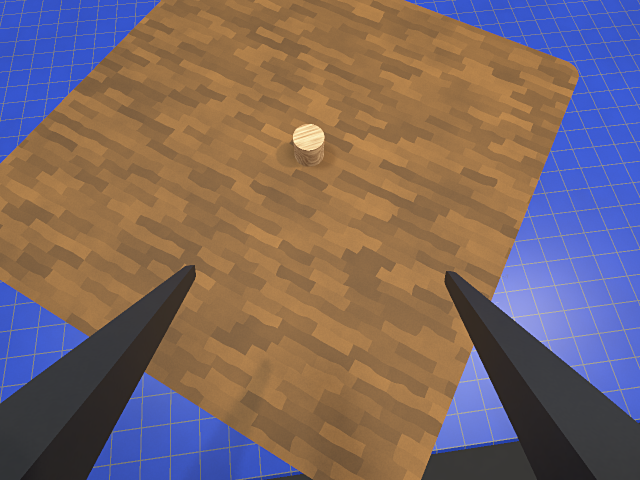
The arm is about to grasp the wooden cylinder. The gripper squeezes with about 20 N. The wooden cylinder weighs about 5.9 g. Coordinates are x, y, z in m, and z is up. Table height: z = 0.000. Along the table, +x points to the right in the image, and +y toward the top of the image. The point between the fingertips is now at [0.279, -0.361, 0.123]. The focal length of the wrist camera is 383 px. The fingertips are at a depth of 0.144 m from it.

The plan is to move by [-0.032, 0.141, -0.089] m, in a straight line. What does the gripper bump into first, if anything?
Nothing
